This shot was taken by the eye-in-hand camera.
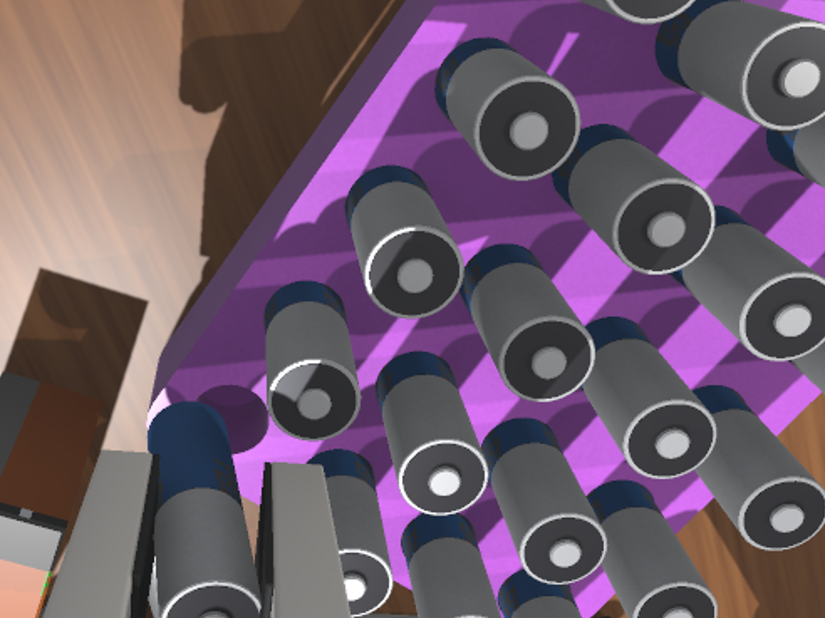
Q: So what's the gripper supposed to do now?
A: Swing the held item's back end 7° left, pivoting on its leading end. Move the held item 7.5 mm right and 1.3 mm to the far side. Then guide it straight in.
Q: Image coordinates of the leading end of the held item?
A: (187, 434)
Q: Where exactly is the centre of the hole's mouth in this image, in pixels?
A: (229, 420)
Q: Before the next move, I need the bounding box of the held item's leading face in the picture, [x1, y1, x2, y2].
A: [147, 400, 226, 468]
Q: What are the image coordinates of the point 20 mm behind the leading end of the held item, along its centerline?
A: (195, 498)
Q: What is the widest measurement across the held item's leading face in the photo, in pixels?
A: 80
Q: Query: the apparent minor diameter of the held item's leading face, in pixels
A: 68
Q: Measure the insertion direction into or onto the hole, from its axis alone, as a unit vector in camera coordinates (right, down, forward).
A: [0.00, -0.43, 0.90]
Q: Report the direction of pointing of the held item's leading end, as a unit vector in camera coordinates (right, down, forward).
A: [-0.13, -0.43, 0.89]
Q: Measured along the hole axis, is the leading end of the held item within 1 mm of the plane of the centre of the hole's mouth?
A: No
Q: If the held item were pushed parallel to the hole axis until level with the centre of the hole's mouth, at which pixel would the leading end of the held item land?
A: (190, 410)
